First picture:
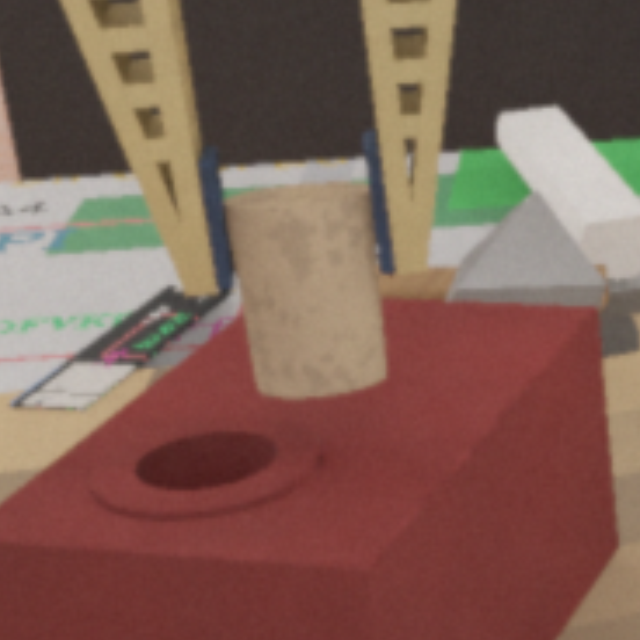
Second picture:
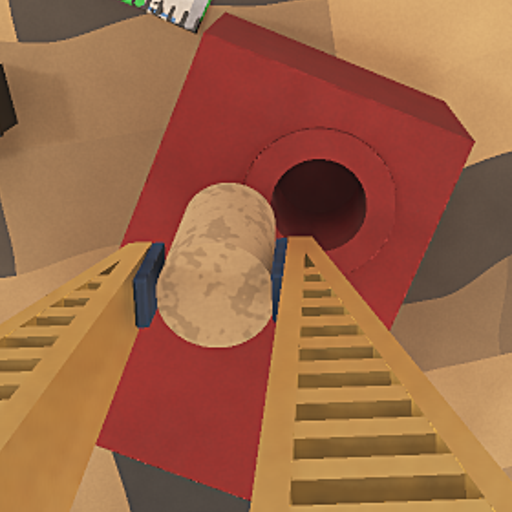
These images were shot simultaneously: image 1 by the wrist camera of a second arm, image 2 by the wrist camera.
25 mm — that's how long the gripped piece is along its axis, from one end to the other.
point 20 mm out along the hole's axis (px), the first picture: (182, 317)
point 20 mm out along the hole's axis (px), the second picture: (319, 241)
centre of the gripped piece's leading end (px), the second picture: (229, 224)
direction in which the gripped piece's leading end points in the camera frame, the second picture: [-0.02, -0.31, 0.95]
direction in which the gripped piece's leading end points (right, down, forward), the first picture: [0.07, 0.96, 0.28]
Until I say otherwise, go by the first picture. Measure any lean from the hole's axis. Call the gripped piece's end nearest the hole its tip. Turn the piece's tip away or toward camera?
away
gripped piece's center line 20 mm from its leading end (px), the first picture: (302, 230)
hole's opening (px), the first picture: (206, 459)
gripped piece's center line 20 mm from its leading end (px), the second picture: (218, 281)
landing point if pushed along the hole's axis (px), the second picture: (234, 209)
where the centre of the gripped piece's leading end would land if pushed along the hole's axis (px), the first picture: (332, 445)
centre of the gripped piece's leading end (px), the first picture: (322, 380)
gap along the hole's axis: 9 mm
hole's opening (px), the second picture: (318, 205)
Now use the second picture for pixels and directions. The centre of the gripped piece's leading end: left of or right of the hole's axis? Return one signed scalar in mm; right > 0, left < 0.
-16
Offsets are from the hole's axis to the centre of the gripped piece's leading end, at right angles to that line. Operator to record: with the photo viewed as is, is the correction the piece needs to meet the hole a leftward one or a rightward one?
Rightward
